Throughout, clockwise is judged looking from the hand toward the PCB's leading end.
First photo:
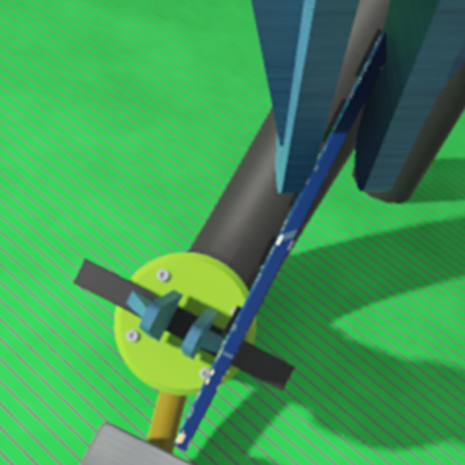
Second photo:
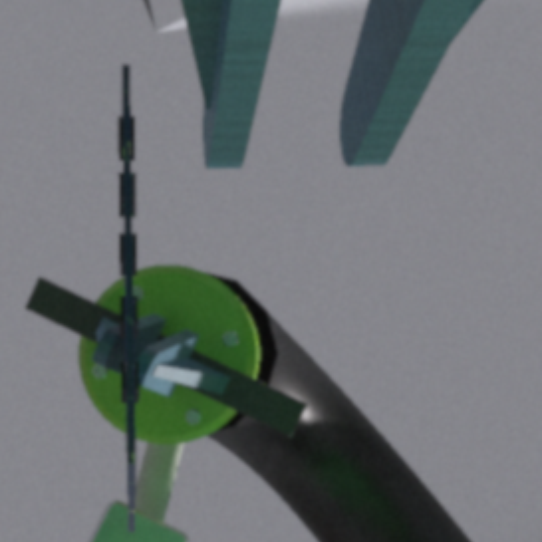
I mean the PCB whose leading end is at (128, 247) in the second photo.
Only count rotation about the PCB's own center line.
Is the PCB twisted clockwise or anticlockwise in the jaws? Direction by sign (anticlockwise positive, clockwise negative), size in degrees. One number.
-28
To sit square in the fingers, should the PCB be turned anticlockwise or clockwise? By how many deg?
28° anticlockwise
